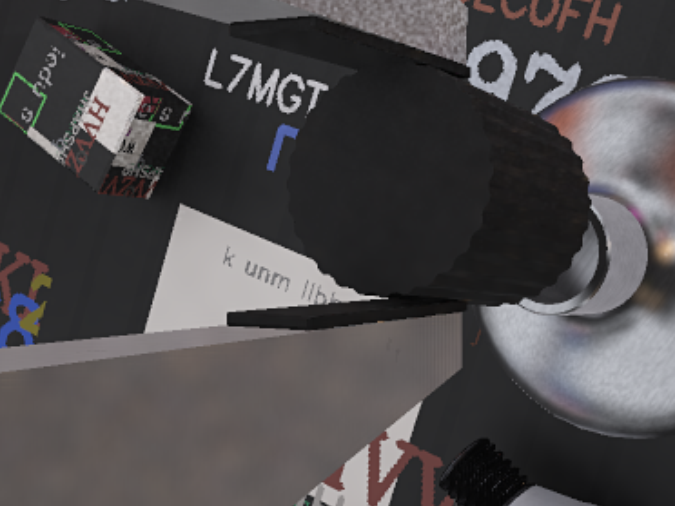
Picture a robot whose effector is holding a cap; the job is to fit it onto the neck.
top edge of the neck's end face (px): x=555, y=188
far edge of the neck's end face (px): x=491, y=245
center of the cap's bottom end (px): x=497, y=207
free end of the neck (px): x=549, y=252
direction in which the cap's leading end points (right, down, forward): [0.47, 0.07, 0.88]
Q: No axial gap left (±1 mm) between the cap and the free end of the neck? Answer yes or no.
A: no
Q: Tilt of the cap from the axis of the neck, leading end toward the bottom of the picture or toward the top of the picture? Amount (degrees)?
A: down, 3 deg
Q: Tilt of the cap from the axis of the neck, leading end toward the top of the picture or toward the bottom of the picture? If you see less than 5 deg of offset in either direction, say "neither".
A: neither
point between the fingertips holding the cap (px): x=434, y=189
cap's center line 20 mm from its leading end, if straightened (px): x=399, y=193
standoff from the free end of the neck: 14.0 mm
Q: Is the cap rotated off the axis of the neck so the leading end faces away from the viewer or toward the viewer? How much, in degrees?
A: 0 deg
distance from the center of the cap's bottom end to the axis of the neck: 4.2 mm
